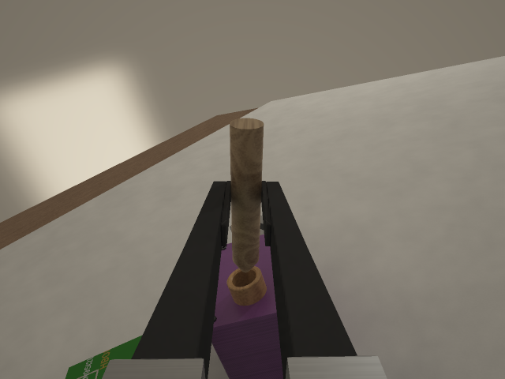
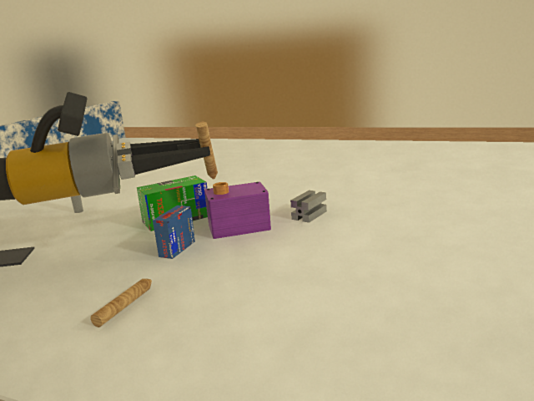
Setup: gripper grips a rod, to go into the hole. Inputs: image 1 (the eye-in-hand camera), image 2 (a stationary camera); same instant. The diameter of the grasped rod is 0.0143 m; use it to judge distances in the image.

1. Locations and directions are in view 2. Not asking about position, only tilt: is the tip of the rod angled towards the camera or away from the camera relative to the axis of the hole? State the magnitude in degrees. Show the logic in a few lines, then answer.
If it were straight, the rod would be seen about 75° from end-on
It's seen about 56° from end-on
Its rear end leans 75 - 56 = 19° towards the camera, so its tip points away from the camera
Final answer: 19 degrees away
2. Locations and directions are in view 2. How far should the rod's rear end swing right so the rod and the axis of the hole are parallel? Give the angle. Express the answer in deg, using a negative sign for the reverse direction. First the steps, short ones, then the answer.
Tip at (213,178)
50 mm back along its center line: (206,146)
If it were straight, that would be at (209,142)
The difference has a component of 3.5 px left
At about 0.77 px/mm, that's 3.5 / 0.77 = 4.5 mm
Its rear end leans asin(4.5 / 50) = 5° that way, so its tip points right
Final answer: 5
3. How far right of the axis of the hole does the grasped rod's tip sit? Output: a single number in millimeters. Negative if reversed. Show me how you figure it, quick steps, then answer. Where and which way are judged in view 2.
Tip at (213,178), hole at (220,184)
Gap along the axis ≈ 10.9 mm
Pushed straight in, it lands at (214,185)
Its miss has a component of 5.9 px left
Scale that way ≈ 0.73 px/mm
Offset = 5.9 / 0.73 = 8.1 mm
Final answer: -8.1
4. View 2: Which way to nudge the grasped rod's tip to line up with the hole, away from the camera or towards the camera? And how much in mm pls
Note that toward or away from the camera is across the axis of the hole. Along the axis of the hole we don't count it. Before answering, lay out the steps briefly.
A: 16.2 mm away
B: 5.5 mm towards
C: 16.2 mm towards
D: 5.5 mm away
View 2: tip at (213,178), hole at (220,184)
View 1: tip at (245,269), hole at (243,276)
Let g be the gap along the axis, d the offset away from view 2's camera, and s the offset to the right in view 2
s ≈ -8.0 mm
In view 2 it looks 8.9 mm out along the axis: 0.96 g + 0.28 d = 8.9
In view 1 it looks 2.4 mm across the axis (right is positive): -0.94 d + 0.35 s = 2.4
Solving: g = 10.9 mm, d = -5.5 mm
Final answer: D
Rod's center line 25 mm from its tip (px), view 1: (245,233)
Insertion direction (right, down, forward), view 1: [0.29, 0.88, 0.38]
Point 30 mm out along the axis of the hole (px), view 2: (218,163)
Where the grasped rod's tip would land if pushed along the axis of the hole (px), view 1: (251,284)
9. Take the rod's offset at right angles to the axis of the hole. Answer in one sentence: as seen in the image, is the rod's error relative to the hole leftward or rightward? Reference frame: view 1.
Its error is rightward.
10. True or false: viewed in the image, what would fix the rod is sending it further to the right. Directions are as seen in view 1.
False
